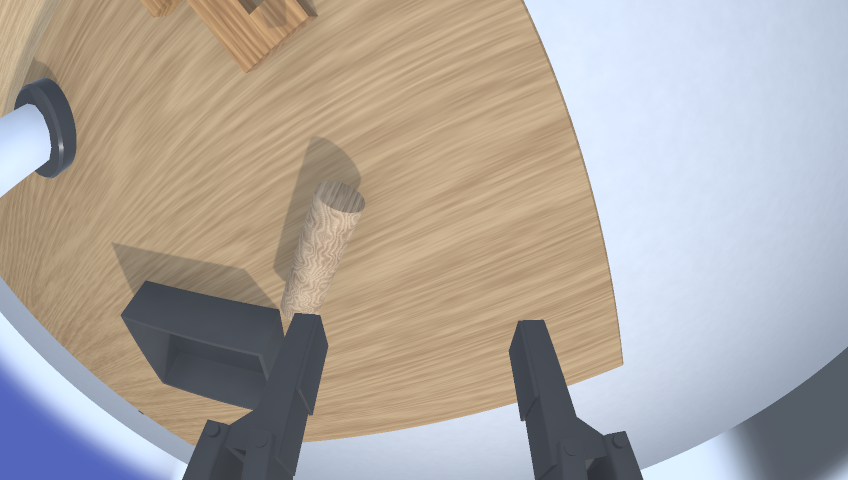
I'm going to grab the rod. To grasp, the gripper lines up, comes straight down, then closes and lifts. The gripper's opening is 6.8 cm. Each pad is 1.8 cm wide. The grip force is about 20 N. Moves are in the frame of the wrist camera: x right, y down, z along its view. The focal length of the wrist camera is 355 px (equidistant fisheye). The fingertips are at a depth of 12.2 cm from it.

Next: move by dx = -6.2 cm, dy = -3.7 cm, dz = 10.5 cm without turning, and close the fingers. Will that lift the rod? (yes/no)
yes

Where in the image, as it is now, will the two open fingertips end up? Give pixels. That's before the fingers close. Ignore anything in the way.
(279, 234) and (378, 236)

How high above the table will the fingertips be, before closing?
1.2 cm
